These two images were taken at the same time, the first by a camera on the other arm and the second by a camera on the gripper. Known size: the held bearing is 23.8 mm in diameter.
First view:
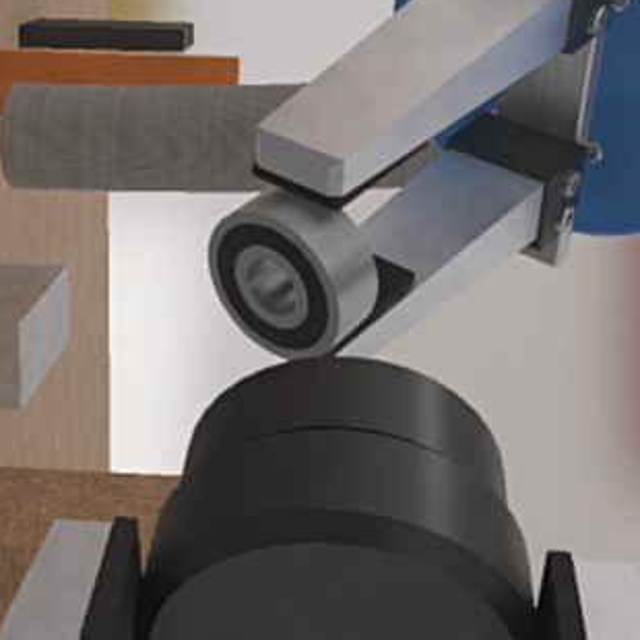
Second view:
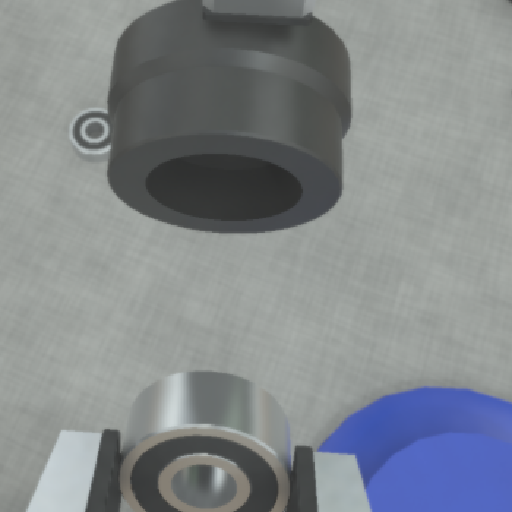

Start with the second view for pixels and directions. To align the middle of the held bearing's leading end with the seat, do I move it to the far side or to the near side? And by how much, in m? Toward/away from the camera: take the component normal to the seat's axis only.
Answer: near side, 0.0118 m
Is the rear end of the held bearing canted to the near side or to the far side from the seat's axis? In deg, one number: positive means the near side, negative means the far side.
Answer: 33
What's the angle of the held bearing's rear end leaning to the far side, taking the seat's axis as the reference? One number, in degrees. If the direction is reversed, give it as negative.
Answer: -33
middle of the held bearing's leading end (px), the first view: (270, 287)
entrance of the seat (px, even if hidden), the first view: (343, 475)
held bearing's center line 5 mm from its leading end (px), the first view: (292, 270)
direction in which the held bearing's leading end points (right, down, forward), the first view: [-0.60, 0.37, -0.71]
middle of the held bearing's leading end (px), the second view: (207, 430)
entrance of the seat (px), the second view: (223, 190)
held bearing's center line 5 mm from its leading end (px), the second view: (205, 458)
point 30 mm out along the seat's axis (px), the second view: (211, 391)
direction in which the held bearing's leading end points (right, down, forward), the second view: [0.08, -0.49, 0.87]
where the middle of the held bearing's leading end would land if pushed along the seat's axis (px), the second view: (220, 219)
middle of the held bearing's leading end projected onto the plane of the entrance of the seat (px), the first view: (240, 468)
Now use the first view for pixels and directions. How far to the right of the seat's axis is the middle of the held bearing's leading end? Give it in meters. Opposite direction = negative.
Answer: -0.0117
